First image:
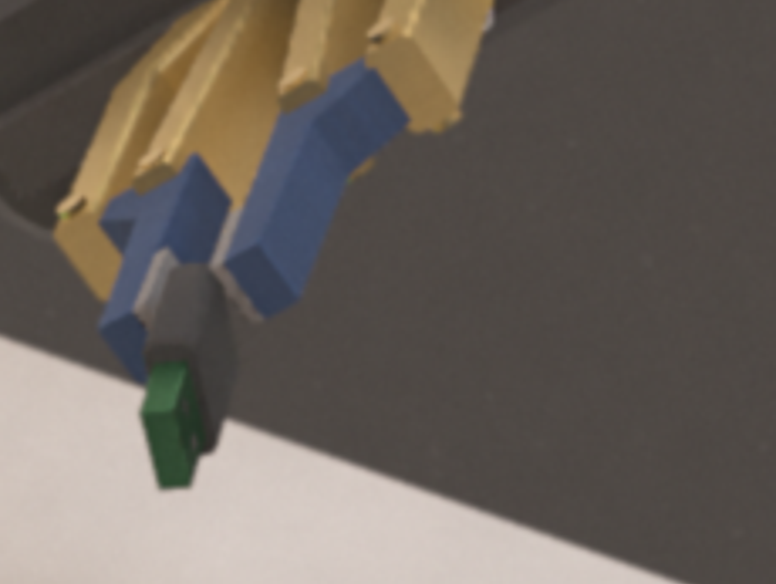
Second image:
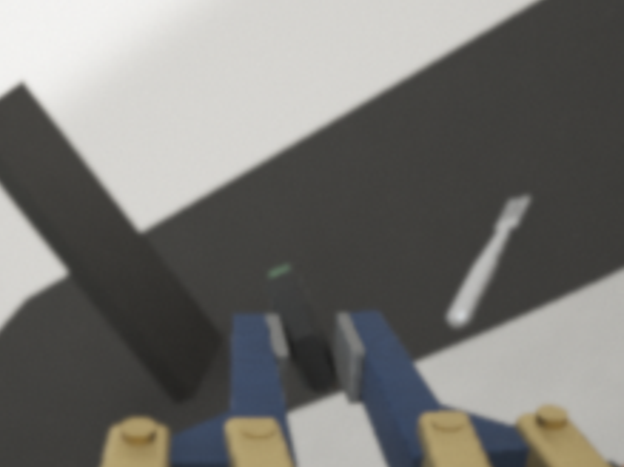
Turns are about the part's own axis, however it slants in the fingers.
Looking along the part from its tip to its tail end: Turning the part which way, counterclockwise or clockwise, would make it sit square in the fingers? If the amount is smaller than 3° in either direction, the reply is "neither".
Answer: Counterclockwise
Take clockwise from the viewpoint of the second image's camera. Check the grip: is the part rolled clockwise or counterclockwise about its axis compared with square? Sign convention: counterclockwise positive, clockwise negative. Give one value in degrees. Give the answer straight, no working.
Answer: 23
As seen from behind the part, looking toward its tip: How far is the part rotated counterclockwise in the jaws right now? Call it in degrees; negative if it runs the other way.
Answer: 23
